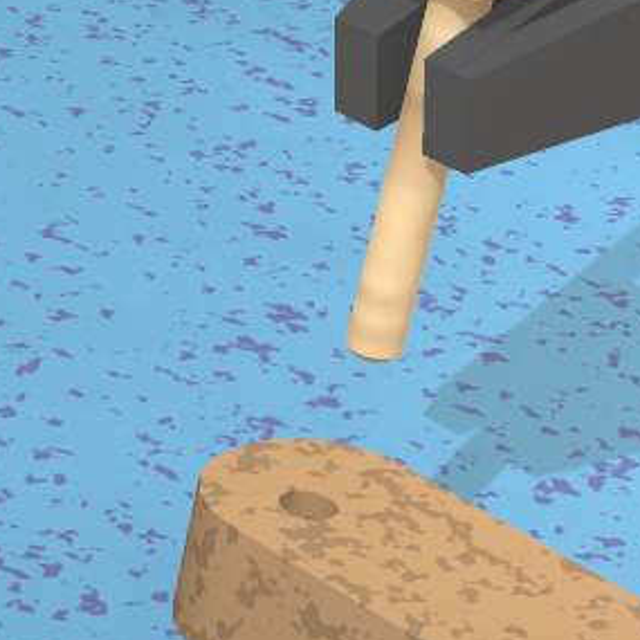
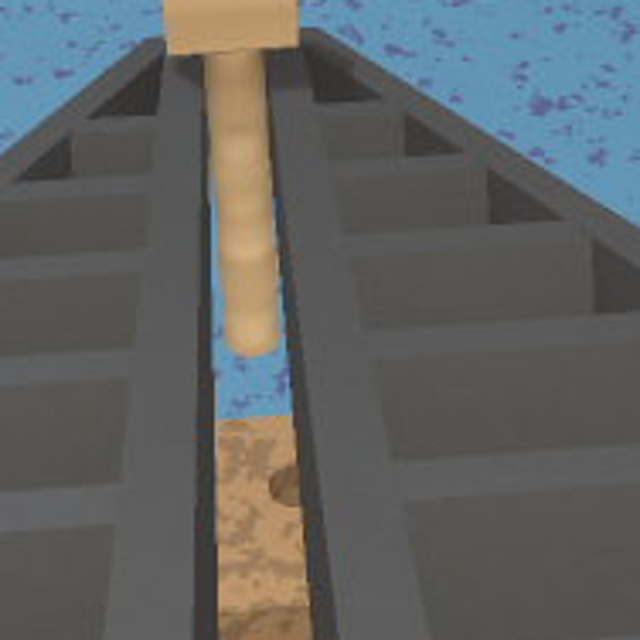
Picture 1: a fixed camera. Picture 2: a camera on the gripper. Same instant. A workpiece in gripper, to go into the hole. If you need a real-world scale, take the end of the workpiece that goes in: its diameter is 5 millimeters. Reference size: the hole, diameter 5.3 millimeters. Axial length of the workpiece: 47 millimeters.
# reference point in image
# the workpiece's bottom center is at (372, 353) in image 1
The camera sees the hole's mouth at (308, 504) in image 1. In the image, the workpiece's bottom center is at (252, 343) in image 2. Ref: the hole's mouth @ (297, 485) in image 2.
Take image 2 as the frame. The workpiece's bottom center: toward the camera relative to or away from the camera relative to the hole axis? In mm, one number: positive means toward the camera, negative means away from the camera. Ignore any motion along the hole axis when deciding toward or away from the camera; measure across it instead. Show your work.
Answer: Image 2: bottom at (252, 343), hole at (297, 485)
Image 1: bottom at (372, 353), hole at (308, 504)
Let g be the gap along the axis, d the offset away from image 2's camera, and s the offset to the right in image 2
s ≈ -3.4 mm
In image 2 it looks 12.2 mm out along the axis: 0.7 g + 0.72 d + 0.01 s = 12.2
In image 1 it looks 13.9 mm out along the axis: 0.89 g - 0.37 d + 0.28 s = 13.9
Solving: g = 16.9 mm, d = 0.5 mm
Final answer: -0.5
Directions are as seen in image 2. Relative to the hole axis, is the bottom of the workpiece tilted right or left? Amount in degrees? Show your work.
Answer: Bottom at (252, 343)
30 mm back along its center line: (233, 65)
If it were straight, that would be at (237, 63)
The difference has a component of 3.9 px left
At about 12.16 px/mm, that's 3.9 / 12.16 = 0.3 mm
Its back end leans asin(0.3 / 30) = 1° that way, so its bottom points right
Final answer: 1° right
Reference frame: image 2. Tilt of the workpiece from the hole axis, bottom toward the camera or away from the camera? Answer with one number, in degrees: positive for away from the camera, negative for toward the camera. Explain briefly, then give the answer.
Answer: If it were straight, the workpiece would be seen about 48° from end-on
It's seen about 48° from end-on
Its back end leans 48 - 48 = 0°
Final answer: 0
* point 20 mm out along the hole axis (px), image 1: (354, 305)
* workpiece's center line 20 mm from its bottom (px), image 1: (425, 139)
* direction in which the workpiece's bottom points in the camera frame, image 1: [-0.09, 0.82, 0.57]
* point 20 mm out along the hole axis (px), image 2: (290, 319)
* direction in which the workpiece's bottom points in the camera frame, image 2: [0.03, 0.89, 0.46]
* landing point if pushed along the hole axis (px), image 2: (260, 483)
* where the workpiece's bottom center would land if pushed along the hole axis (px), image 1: (332, 523)
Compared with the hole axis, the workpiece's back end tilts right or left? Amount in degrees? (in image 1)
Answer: 1° right
